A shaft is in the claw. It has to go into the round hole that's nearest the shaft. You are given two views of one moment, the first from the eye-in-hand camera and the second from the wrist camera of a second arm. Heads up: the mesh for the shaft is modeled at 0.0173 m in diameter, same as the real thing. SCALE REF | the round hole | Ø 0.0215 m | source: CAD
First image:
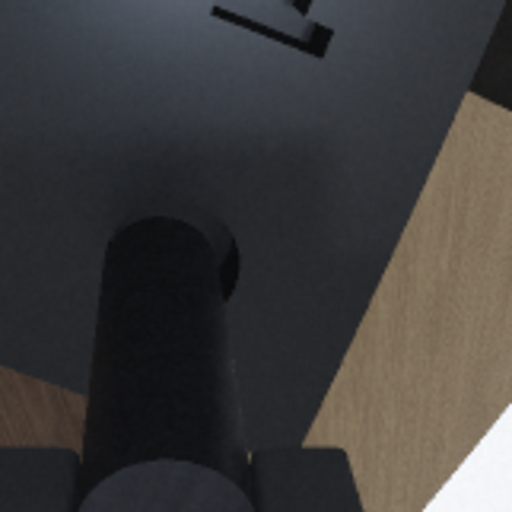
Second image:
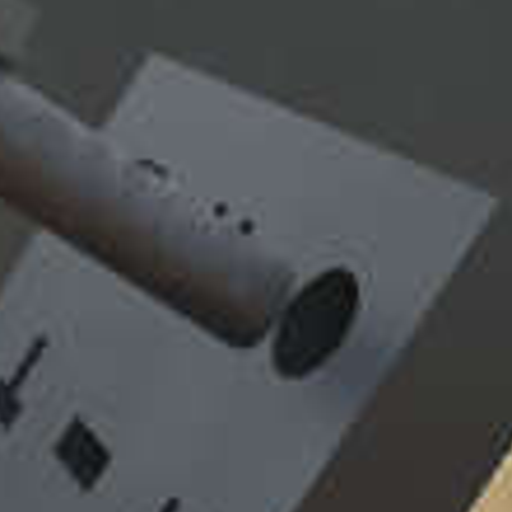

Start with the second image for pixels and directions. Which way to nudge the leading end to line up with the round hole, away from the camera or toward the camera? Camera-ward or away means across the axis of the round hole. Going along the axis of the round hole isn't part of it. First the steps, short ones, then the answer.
The second image: leading end at (259, 305), round hole at (314, 323)
The first image: leading end at (160, 271), round hole at (172, 265)
Let g be the gap along the axis, d the offset away from the second image's camera, and s the offset downward in the second image
s ≈ 2.5 mm
In the second image it looks 9.4 mm out along the axis: 0.86 g + 0.51 d = 9.4
In the first image it looks 1.0 mm out along the axis: 0.32 g - 0.88 d - 0.34 s = 1.0
Solving: g = 10.0 mm, d = 1.5 mm
Final answer: Toward

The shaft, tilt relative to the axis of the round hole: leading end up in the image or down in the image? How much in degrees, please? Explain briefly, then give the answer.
Leading end at (259, 305)
50 mm back along its center line: (28, 154)
If it were straight, that would be at (26, 158)
The difference has a component of 4.1 px up in the image
At about 6.31 px/mm, that's 4.1 / 6.31 = 0.6 mm
Its rear end leans asin(0.6 / 50) = 1° that way, so its leading end points down in the image
Final answer: Down, 1 deg

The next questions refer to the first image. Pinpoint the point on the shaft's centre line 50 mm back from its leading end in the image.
(163, 422)

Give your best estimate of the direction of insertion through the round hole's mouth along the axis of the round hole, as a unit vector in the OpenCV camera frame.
[0.00, -0.31, 0.95]

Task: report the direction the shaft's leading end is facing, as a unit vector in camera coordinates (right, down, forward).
[-0.01, -0.31, 0.95]

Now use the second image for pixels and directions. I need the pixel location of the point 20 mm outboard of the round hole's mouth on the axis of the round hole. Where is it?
(227, 267)

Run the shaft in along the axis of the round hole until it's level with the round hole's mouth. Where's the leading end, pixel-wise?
(302, 332)

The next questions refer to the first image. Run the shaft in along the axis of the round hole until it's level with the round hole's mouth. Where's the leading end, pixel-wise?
(160, 251)
